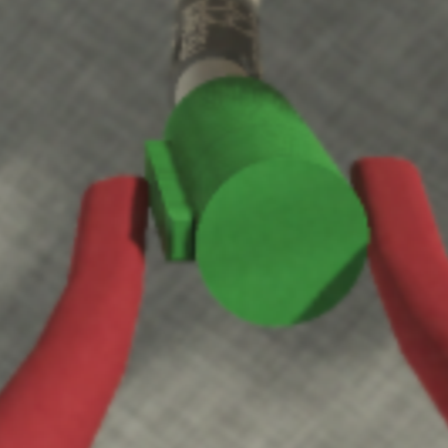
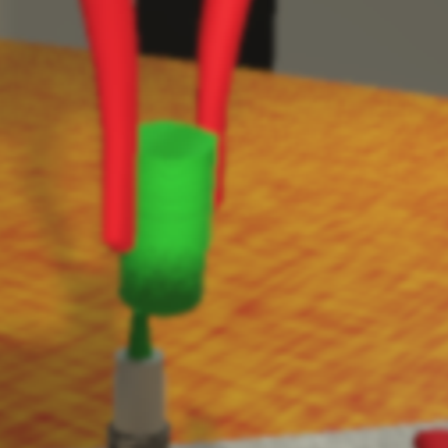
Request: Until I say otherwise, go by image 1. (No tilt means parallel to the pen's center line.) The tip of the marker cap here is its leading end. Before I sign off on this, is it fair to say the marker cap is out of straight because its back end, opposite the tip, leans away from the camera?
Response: No

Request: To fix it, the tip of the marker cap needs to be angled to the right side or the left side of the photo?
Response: It needs to be angled to the right side.

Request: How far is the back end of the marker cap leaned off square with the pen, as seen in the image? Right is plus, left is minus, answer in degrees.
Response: 8°

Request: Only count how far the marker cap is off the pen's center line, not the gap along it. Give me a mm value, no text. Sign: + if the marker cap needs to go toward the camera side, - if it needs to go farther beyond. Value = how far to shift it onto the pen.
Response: -6

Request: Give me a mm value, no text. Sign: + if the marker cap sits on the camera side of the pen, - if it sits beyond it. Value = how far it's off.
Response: 6

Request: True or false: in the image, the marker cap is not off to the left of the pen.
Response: True

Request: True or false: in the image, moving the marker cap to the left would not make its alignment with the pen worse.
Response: True

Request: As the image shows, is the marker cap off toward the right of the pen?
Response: Yes
